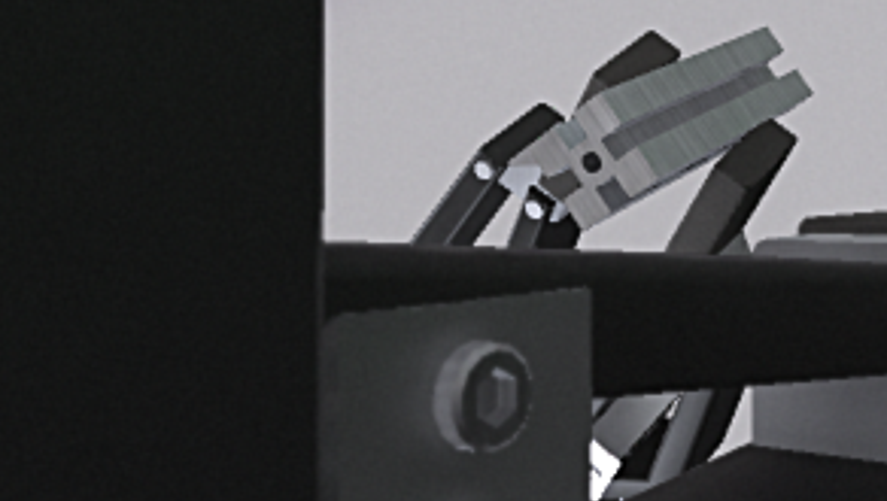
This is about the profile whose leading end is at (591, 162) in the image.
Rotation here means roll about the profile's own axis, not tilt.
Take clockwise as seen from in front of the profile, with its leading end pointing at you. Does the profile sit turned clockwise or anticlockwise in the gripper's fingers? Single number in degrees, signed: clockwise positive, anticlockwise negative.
19
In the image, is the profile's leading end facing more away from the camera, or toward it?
toward
